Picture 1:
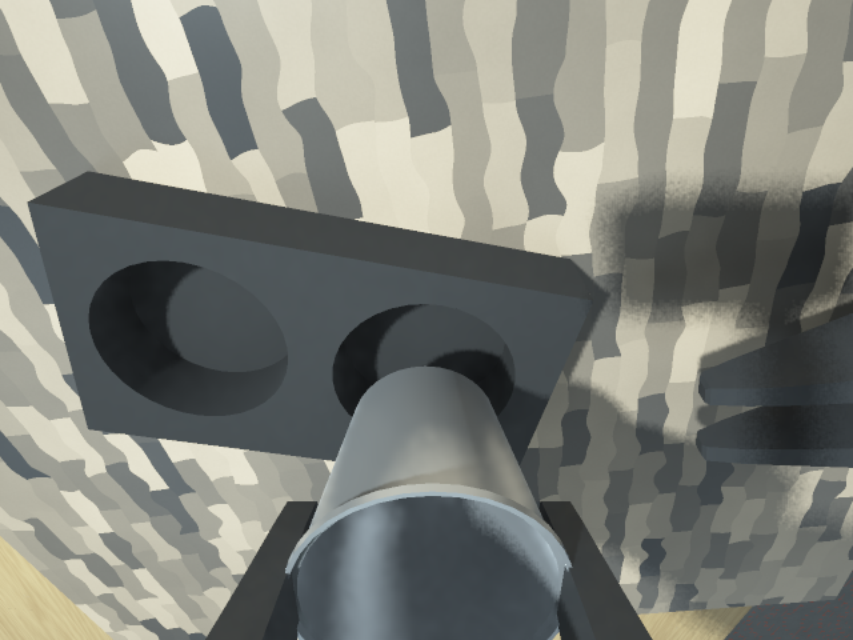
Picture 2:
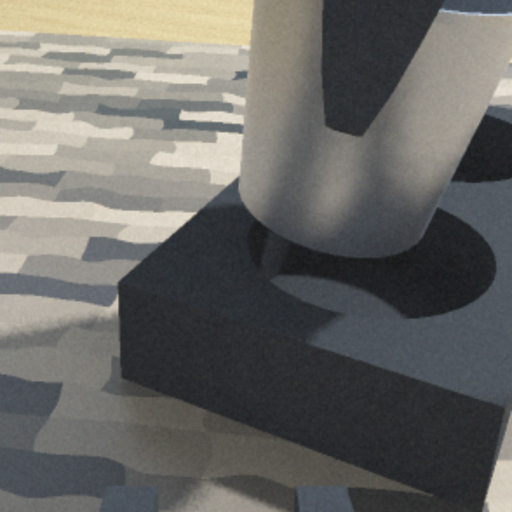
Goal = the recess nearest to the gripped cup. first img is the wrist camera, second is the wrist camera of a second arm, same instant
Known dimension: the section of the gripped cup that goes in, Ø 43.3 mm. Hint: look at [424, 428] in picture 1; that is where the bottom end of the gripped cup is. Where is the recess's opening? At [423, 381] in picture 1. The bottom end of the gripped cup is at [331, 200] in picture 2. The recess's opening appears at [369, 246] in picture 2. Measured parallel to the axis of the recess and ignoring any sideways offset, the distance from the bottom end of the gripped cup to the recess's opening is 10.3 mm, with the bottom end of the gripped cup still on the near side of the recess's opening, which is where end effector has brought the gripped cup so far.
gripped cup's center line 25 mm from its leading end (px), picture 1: [426, 488]
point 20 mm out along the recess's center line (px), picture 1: [423, 429]
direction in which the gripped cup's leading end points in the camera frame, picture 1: [-0.03, -0.42, 0.91]
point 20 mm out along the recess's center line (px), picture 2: [378, 168]
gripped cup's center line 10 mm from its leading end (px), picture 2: [342, 163]
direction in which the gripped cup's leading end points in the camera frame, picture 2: [-0.17, 0.85, 0.49]
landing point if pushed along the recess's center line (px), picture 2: [328, 239]
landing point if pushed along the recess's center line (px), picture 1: [424, 404]
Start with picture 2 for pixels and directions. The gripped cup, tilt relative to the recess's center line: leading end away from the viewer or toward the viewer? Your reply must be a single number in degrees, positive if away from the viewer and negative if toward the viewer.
2
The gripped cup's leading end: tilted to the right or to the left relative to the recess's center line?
left
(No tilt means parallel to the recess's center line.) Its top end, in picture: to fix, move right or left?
left
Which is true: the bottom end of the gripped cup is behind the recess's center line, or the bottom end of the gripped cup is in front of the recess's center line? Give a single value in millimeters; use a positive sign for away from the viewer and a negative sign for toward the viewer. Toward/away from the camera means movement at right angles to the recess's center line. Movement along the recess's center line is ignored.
1
